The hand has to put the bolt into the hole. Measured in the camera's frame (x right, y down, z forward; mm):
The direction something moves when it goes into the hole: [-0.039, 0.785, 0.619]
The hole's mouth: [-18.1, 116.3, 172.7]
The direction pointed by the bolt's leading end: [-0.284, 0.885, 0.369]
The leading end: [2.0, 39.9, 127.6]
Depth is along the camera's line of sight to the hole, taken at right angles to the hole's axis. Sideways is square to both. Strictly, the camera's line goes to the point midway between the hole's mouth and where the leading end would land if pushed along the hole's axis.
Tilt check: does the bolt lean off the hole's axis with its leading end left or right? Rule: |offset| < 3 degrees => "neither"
Left
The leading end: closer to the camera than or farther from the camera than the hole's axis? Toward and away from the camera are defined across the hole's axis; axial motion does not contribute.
Farther
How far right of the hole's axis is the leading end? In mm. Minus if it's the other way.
17.0
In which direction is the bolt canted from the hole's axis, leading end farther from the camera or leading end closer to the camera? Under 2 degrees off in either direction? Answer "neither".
Closer
